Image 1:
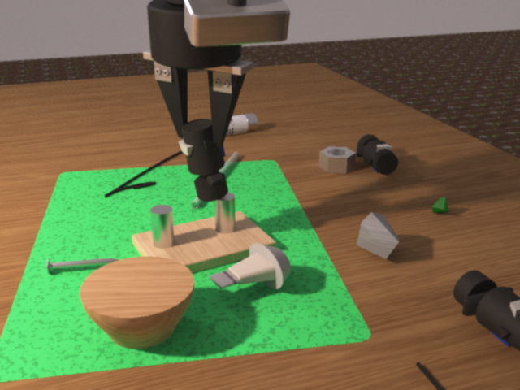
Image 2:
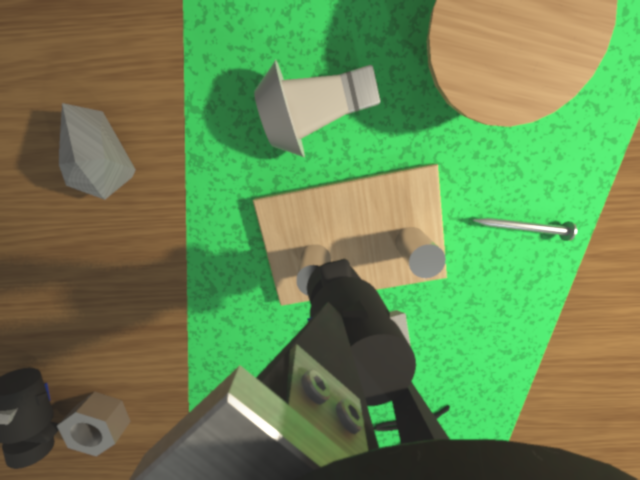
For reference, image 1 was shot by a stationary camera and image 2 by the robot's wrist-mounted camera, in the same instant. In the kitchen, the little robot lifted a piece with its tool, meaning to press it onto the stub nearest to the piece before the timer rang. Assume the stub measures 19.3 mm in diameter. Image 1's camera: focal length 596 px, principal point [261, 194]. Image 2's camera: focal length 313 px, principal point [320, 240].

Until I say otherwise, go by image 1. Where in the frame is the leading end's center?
[213, 193]
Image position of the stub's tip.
[224, 196]
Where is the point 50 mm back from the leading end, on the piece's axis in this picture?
[201, 144]
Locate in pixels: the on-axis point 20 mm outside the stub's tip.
[224, 176]
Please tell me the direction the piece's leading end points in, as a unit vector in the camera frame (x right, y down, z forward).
[0.16, 0.86, 0.49]
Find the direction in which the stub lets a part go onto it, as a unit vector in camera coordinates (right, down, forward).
[0.00, 0.91, 0.41]
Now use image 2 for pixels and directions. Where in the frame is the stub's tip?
[313, 281]
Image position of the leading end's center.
[333, 286]
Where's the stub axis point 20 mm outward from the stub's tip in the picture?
[312, 299]
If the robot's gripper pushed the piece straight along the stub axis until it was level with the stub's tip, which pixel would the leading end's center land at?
[333, 283]
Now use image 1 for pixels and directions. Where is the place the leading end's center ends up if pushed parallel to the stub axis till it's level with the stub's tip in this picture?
[213, 196]
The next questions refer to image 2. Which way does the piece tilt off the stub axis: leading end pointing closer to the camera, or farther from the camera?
farther
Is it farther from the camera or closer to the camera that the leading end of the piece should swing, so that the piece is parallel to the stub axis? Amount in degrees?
closer, 3 deg
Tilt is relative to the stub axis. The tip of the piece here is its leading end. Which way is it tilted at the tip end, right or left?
left
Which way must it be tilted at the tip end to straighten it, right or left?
right
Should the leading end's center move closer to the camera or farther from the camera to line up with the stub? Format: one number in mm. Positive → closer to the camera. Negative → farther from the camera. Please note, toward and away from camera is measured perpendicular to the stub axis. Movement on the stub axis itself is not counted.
1.4
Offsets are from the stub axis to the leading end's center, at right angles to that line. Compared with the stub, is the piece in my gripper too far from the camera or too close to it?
It's too far from the camera.
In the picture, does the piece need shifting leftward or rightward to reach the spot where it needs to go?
It needs shifting leftward.
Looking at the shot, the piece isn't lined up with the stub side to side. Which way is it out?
Right
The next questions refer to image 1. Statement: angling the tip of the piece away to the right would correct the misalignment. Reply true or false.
false
